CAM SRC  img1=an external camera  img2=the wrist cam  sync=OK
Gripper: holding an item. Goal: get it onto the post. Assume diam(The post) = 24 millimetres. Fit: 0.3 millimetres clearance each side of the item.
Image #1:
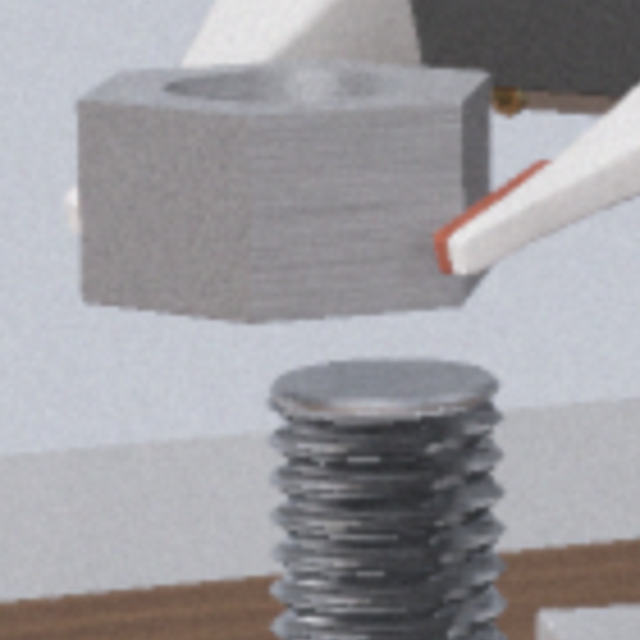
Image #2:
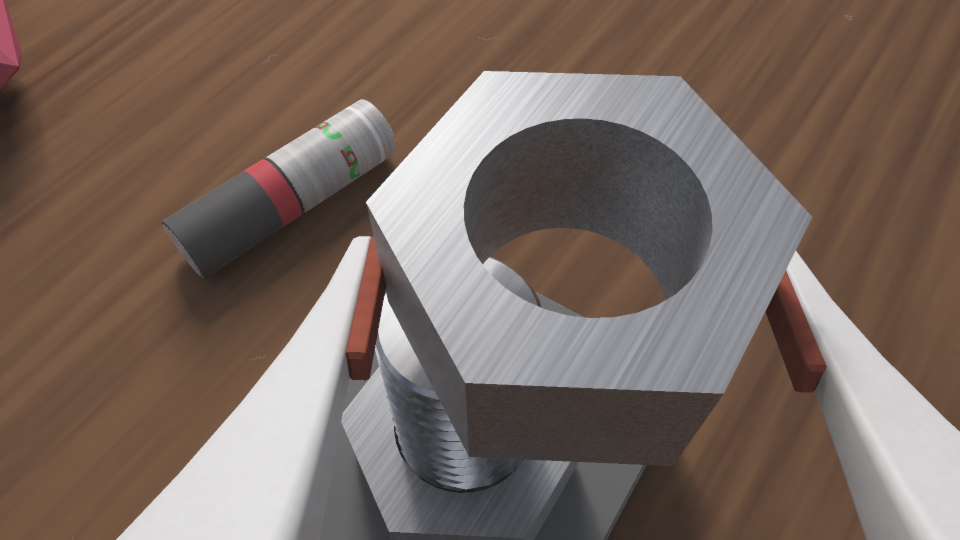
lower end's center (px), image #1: (289, 287)
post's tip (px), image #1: (383, 378)
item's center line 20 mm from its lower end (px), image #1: (286, 89)
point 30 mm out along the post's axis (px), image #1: (377, 78)
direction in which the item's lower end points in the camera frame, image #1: [0.02, 0.97, 0.24]
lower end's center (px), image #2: (567, 309)
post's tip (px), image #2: (458, 319)
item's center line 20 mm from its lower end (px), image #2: (586, 211)
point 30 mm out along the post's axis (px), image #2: (451, 173)
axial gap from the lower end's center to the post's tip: 7.7 mm
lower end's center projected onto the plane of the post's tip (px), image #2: (561, 338)
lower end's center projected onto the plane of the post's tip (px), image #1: (291, 361)
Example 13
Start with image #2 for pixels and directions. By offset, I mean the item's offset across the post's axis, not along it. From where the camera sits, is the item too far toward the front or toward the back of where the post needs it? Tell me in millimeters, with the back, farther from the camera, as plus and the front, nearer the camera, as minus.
-1.7 mm
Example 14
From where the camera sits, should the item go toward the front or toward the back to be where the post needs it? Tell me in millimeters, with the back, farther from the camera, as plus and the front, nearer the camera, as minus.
+1.7 mm
